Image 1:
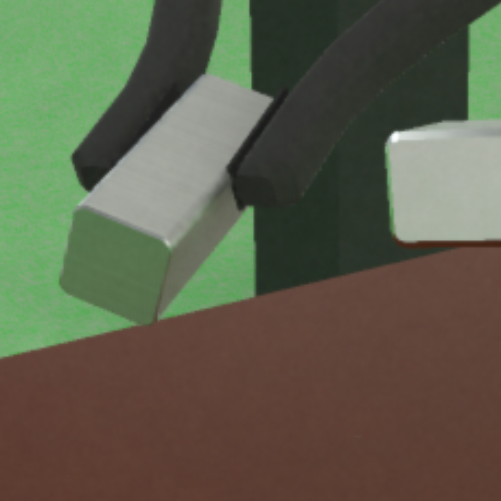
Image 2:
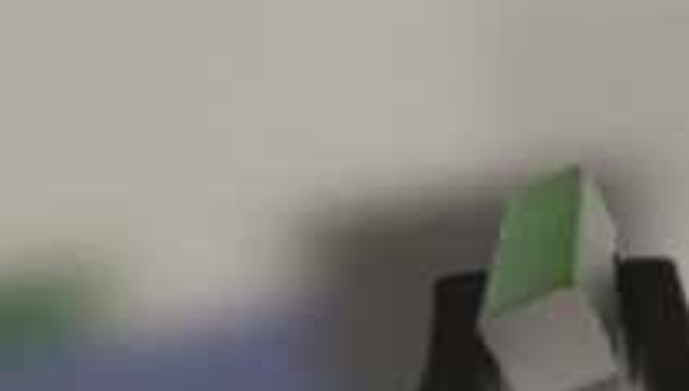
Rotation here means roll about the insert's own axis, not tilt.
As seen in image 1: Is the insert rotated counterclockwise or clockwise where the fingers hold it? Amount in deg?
Clockwise, 22.5°

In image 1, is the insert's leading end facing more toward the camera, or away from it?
Toward

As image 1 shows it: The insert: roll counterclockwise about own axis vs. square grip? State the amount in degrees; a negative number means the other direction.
-22.5

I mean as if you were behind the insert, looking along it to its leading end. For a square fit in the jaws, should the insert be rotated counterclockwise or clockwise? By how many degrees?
Clockwise, 22.5°

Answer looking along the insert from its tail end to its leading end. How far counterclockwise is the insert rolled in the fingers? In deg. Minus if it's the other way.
22.5
